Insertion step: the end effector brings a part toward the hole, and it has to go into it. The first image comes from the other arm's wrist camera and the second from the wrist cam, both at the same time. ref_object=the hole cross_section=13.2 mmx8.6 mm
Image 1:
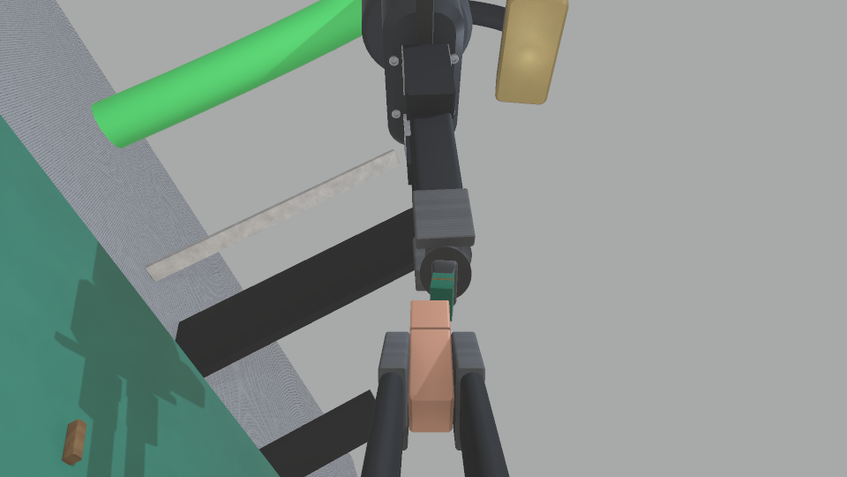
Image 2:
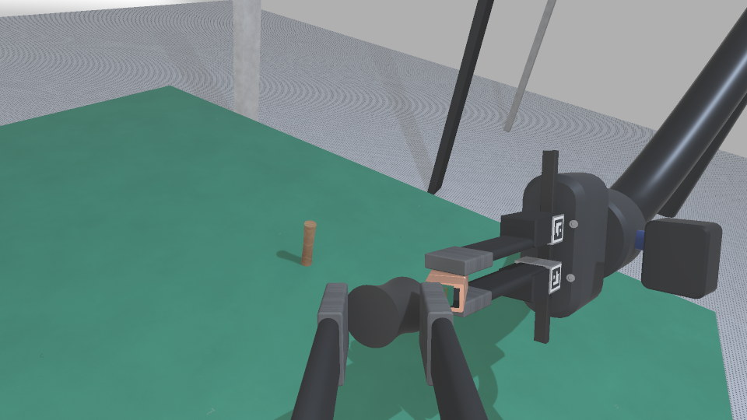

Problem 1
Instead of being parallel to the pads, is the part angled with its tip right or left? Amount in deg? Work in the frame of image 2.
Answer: 35° right
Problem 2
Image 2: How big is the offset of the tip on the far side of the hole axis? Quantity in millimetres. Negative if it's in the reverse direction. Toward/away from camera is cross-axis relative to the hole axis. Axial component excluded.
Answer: -3.4
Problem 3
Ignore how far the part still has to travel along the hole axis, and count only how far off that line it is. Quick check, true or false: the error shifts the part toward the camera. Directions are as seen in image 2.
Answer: True
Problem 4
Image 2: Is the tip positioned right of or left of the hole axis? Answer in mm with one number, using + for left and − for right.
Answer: 1.8
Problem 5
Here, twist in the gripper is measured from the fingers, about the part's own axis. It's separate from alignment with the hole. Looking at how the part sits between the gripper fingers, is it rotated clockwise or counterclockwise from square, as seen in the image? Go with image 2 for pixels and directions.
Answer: Clockwise
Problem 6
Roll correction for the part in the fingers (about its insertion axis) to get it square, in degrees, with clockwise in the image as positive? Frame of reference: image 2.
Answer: -3°
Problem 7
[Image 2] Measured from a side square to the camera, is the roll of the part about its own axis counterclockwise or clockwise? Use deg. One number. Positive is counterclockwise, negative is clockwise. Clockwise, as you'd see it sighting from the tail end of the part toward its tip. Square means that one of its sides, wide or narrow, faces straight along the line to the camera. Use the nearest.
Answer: -25
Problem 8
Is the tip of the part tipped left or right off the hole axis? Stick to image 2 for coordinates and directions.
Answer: Right
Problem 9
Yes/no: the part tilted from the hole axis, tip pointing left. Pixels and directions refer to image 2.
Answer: No
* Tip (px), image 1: (441,304)
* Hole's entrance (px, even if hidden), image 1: (429,318)
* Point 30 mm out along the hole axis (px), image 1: (428,257)
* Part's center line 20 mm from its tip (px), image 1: (444,281)
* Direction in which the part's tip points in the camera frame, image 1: [-0.10, 0.30, -0.95]
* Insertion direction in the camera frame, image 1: [0.00, 0.62, -0.79]
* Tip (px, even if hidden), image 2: (440,292)
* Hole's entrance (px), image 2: (443,296)
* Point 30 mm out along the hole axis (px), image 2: (434,322)
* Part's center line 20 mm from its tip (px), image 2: (415,301)
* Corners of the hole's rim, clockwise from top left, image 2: (427,285), (459,288), (459,308), (427,305)
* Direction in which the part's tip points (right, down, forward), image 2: [0.57, 0.00, 0.82]
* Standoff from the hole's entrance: 6.9 mm
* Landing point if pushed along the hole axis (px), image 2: (442,288)
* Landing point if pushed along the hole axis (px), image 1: (441,320)
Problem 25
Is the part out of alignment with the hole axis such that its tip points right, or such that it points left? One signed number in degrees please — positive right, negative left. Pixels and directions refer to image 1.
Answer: -5
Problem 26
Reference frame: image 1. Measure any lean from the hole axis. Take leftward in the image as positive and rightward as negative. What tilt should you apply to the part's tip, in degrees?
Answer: -5°
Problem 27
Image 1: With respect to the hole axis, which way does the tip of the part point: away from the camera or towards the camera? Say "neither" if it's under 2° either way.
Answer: Towards
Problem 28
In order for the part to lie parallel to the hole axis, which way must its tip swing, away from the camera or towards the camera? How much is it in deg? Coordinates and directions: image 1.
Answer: 20° away
